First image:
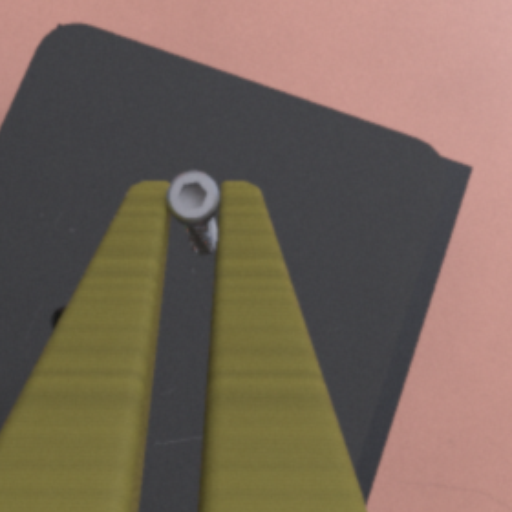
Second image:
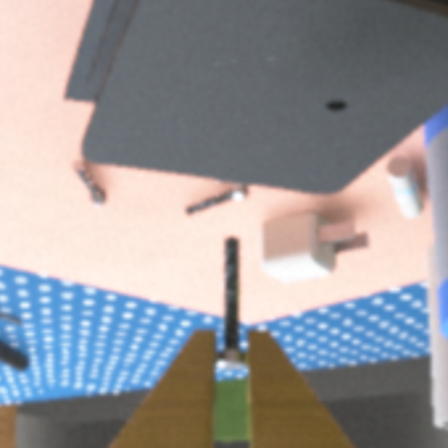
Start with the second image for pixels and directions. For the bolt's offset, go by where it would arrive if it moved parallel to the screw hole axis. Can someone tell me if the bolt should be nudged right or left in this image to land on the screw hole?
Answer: It should be nudged right.
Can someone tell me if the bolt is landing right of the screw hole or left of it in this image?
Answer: It's landing left of it.
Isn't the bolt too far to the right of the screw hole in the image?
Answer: No
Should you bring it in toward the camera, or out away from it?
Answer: In toward the camera
